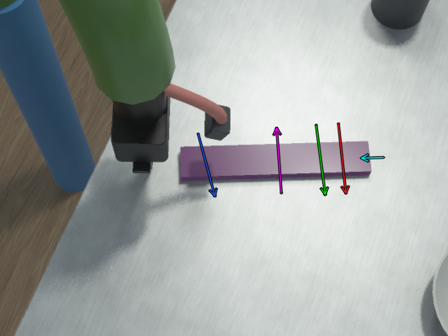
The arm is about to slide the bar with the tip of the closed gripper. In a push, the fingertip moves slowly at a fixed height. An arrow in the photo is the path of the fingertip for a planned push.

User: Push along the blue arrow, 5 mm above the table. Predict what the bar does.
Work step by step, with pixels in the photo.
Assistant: The push goes from (198, 133) to (214, 195).
In the photo, it goes mostly down.
The center of mass is at (274, 160).
The push's line passes left of the center of mass.
Pushing down, left of the center of mass, turns it counterclockwise.
Answer: It slides, and turns counterclockwise by about 30° (seen from above).
